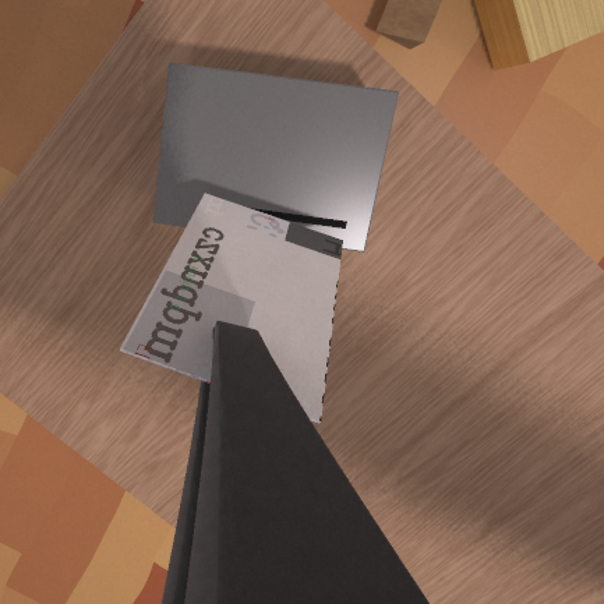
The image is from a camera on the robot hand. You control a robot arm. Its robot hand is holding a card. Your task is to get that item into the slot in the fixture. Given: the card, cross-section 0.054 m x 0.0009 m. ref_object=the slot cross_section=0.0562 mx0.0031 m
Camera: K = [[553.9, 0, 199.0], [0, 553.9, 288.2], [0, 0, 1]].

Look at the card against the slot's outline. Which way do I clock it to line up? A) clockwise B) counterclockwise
B
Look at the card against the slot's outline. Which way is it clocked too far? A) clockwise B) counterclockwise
A
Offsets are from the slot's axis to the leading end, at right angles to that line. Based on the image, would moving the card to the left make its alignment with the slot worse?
Yes
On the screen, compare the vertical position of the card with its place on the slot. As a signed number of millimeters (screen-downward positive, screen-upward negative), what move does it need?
+1.9 mm
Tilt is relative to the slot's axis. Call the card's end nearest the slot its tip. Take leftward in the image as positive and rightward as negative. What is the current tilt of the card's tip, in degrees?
-10°
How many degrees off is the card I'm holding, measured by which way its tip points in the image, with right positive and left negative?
10°
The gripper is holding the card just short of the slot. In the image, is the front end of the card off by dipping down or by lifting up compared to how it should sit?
up
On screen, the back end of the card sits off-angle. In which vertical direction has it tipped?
Down
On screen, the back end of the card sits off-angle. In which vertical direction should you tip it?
Up
